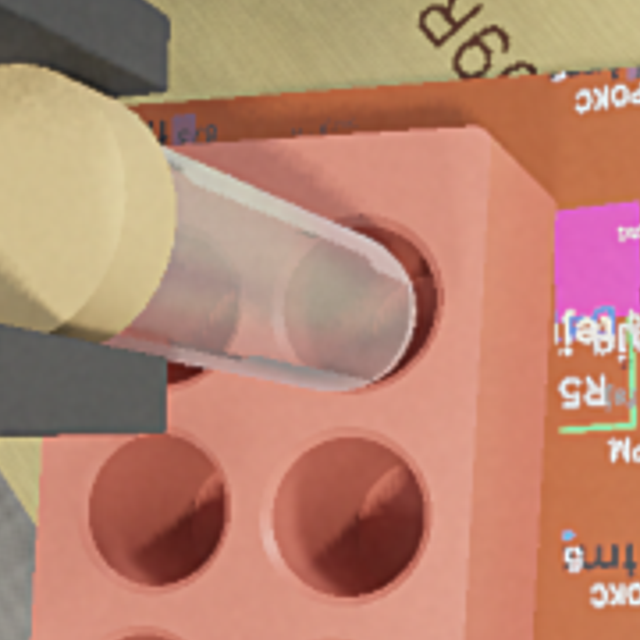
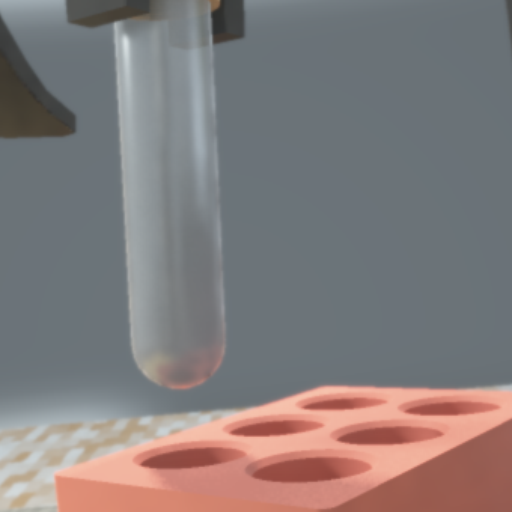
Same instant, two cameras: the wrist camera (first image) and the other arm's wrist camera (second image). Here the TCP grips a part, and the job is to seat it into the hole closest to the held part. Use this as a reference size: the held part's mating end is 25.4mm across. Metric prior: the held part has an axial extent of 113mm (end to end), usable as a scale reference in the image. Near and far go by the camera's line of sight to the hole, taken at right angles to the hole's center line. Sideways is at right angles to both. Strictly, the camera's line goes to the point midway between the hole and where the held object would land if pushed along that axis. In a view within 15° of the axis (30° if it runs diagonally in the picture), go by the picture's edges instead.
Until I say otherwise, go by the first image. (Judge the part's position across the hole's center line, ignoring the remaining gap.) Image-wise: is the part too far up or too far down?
Too far down

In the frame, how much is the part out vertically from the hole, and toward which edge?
2.0 mm, toward the bottom edge

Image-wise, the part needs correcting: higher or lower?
Higher

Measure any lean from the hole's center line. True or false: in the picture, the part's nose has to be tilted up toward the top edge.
False

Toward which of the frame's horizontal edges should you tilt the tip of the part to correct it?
Toward the bottom edge

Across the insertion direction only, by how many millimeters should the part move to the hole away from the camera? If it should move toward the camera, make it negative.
+8.8 mm
